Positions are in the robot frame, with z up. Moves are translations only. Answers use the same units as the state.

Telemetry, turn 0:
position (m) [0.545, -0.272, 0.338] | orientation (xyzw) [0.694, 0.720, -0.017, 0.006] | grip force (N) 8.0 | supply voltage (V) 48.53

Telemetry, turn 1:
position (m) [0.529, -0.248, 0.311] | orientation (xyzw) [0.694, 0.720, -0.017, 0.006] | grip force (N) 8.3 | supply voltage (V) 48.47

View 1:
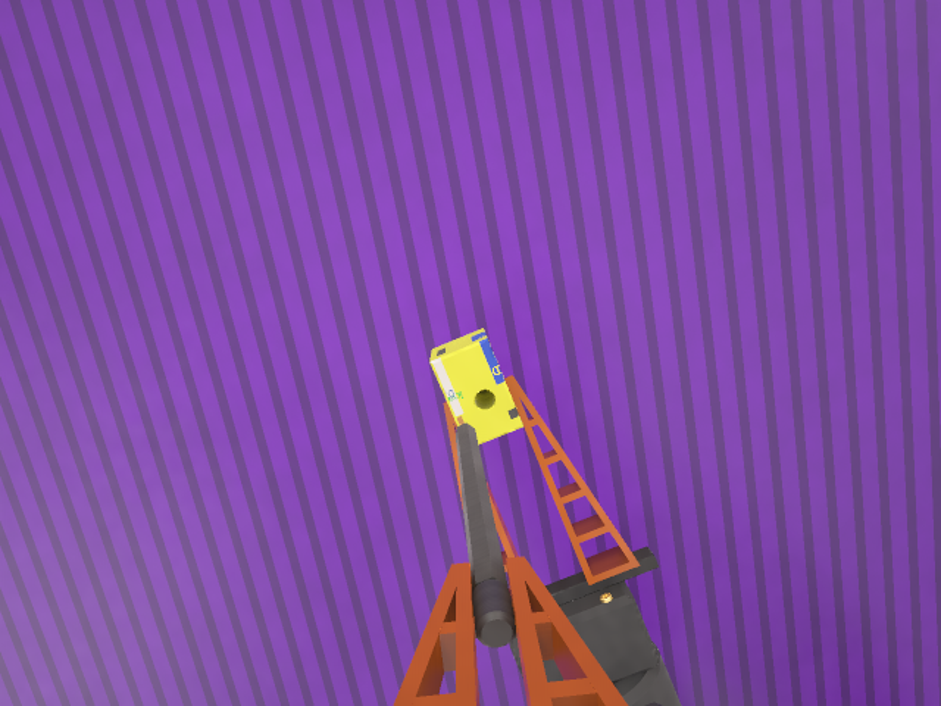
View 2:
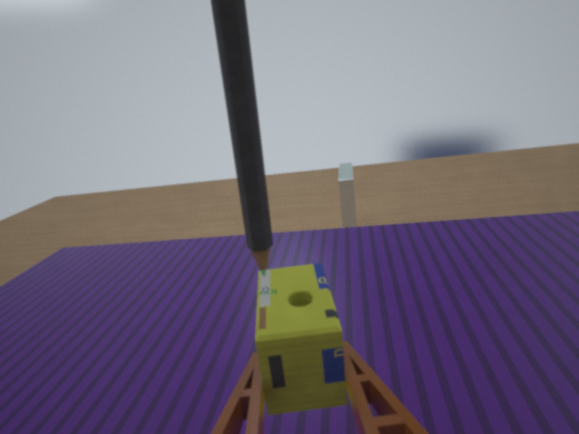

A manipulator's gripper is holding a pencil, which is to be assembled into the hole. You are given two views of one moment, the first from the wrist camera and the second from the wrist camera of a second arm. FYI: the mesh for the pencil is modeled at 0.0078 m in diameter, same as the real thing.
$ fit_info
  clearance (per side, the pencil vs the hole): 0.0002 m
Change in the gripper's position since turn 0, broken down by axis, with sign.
[-0.016, 0.024, -0.027]
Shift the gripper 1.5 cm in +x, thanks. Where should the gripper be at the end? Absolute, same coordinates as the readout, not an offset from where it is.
[0.544, -0.248, 0.311]
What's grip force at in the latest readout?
8.3 N
